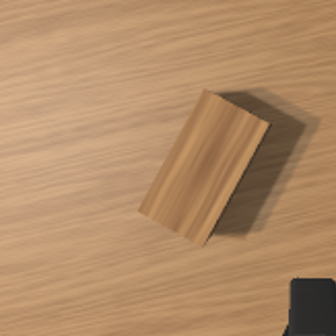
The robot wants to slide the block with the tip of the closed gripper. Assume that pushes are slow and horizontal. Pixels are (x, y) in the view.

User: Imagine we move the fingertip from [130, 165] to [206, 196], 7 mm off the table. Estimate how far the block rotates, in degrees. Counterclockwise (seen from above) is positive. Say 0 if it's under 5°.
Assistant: 53
